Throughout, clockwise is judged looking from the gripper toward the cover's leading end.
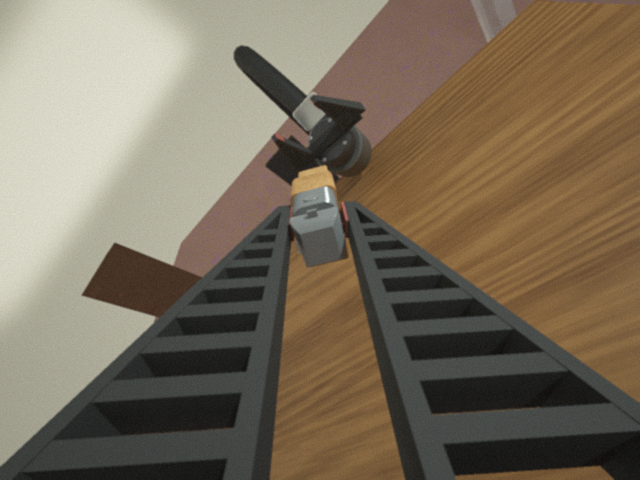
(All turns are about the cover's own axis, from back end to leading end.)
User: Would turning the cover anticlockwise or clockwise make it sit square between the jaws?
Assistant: clockwise

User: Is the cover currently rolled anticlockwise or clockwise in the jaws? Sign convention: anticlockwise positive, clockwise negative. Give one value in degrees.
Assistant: 12
